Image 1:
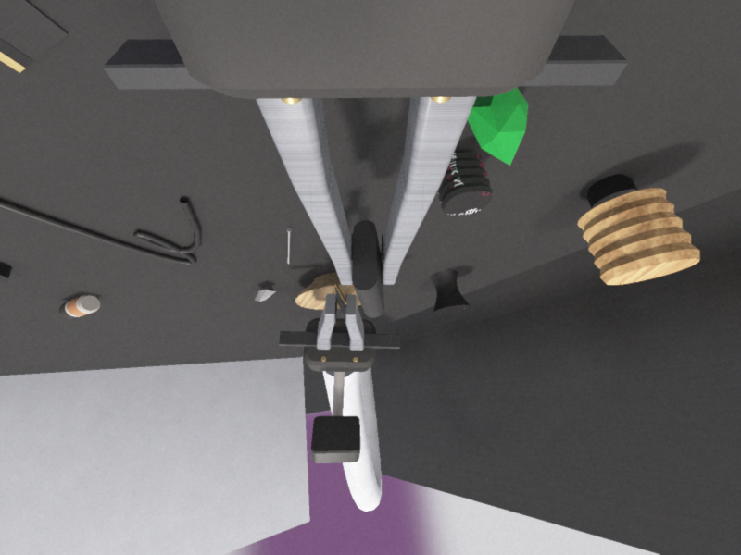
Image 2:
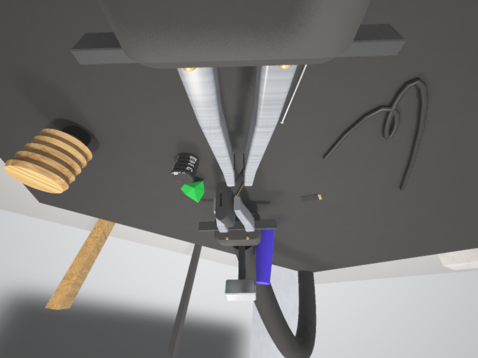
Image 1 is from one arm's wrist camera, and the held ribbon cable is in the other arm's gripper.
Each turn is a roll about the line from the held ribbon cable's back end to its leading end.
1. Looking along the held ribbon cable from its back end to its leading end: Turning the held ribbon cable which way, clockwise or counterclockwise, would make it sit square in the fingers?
Counterclockwise
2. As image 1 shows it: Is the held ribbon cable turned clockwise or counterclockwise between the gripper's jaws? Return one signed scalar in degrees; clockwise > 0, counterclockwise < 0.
-28.3
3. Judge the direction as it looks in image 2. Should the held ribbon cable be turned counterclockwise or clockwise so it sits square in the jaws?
Counterclockwise
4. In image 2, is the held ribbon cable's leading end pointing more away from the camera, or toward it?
Away
